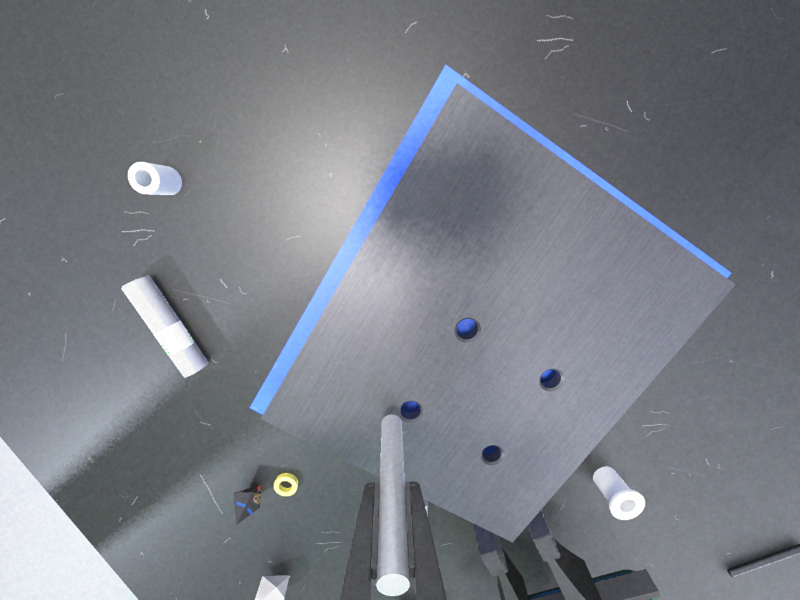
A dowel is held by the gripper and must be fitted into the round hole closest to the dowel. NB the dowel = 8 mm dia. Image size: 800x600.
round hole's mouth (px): (410, 411)
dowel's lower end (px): (391, 422)
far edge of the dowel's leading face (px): (392, 431)
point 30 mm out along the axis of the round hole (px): (415, 462)
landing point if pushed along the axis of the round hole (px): (391, 413)
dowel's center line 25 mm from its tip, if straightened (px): (392, 468)
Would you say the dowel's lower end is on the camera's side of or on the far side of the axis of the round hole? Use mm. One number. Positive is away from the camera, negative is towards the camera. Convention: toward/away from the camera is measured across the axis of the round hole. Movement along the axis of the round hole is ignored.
0.2
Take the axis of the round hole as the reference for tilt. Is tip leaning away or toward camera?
toward
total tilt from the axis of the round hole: 5 degrees
